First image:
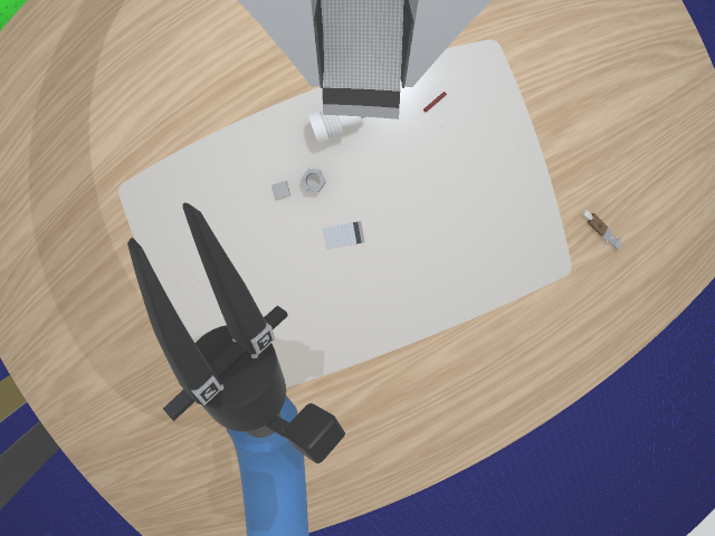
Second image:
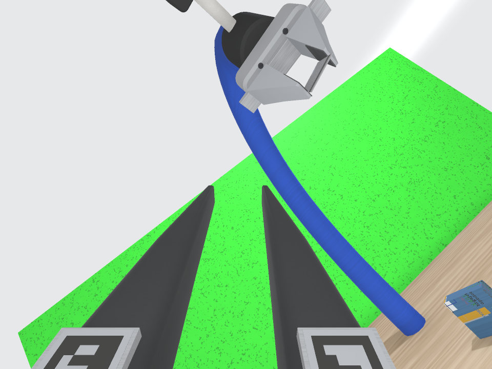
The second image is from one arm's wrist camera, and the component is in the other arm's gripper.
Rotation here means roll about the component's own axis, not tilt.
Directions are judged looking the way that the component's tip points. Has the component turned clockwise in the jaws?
Yes
